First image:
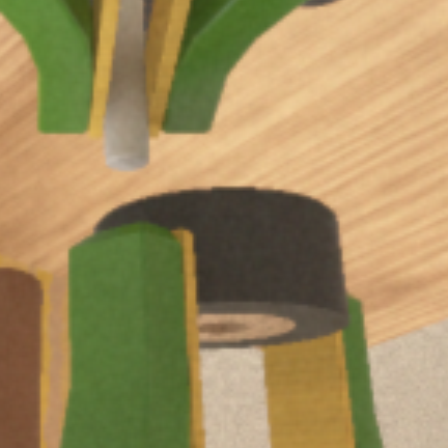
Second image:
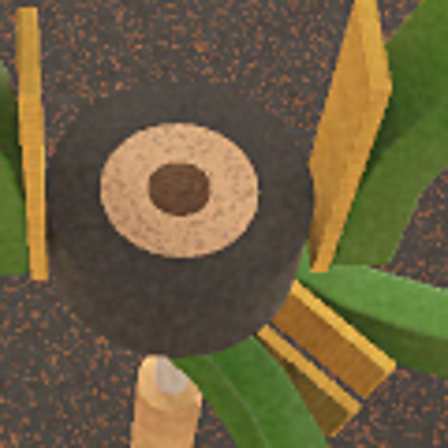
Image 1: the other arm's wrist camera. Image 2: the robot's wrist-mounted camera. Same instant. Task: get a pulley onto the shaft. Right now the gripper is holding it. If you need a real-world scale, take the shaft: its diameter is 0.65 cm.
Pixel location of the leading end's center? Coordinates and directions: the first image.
[213, 222]
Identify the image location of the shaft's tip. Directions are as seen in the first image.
[127, 164]
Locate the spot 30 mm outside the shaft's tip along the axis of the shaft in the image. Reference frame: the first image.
[135, 374]
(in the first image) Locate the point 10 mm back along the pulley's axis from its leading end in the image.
[218, 294]
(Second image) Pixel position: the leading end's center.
[172, 247]
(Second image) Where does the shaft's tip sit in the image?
[196, 215]
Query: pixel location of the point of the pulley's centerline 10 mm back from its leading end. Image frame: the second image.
[176, 208]
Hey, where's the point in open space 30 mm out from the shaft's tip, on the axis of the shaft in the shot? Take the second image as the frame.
[215, 90]
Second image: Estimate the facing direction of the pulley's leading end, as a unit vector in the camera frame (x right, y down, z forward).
[0.03, 0.50, 0.87]
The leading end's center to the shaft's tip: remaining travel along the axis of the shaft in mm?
9.9 mm
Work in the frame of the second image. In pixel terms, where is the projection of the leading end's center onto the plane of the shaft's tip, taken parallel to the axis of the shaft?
[167, 281]
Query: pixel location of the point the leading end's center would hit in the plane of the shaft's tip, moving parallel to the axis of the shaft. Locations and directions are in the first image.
[208, 155]
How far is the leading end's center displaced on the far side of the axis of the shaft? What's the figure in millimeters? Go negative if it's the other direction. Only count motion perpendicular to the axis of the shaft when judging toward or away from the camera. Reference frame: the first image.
-2.3
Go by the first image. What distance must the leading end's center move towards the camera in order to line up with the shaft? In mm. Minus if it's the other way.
-2.3
